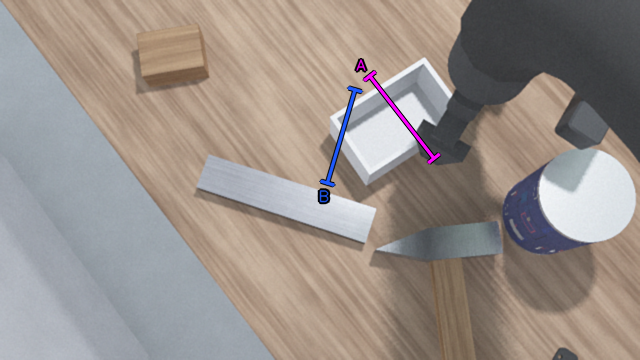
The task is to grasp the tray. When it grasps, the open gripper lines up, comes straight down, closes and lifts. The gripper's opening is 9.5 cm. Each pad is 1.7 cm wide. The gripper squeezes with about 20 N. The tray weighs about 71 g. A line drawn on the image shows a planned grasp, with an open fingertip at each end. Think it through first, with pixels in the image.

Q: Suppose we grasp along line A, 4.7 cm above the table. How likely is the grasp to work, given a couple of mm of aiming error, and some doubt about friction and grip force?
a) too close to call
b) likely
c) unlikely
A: Open fingertips: (369, 76) and (433, 158)
Way in: clear.
The fingers overlap it by 0.3 cm from their tips.
Width at the pads: 6.3 cm
Once gripped, the pads press on it head-on.
Weight: about 71 g
Center of mass: (394, 124), 0.4 cm horizontally from the middle of where it's gripped
The pads can hold that.
Answer: b
